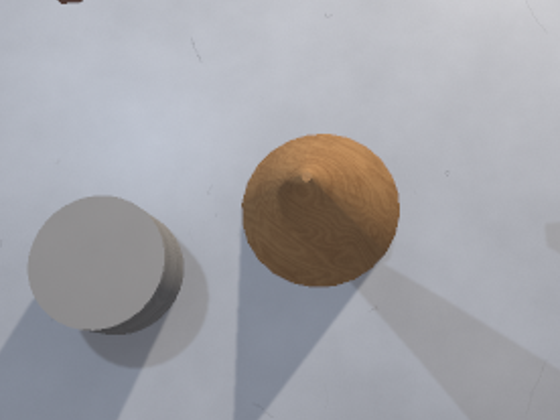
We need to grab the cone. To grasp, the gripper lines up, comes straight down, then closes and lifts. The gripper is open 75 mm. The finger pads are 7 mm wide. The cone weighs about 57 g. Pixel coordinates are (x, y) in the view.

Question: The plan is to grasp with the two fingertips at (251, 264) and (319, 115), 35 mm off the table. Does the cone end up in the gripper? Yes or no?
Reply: No
